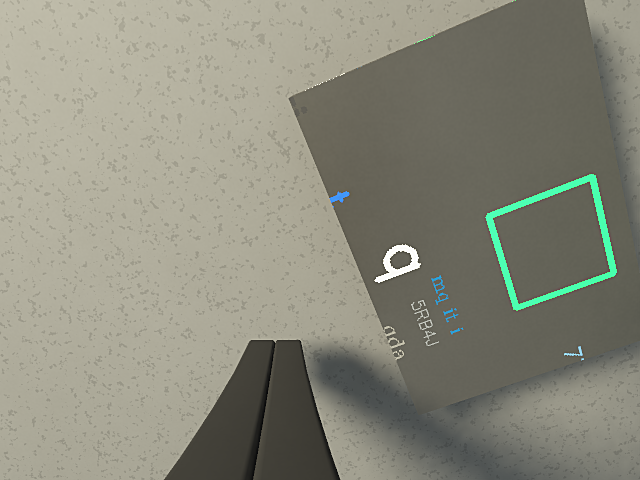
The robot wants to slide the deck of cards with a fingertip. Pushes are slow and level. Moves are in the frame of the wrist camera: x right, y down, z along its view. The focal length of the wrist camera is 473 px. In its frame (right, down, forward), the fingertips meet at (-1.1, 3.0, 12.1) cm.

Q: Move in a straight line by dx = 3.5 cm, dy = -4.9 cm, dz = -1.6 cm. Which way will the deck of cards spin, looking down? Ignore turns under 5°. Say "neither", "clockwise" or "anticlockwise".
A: clockwise
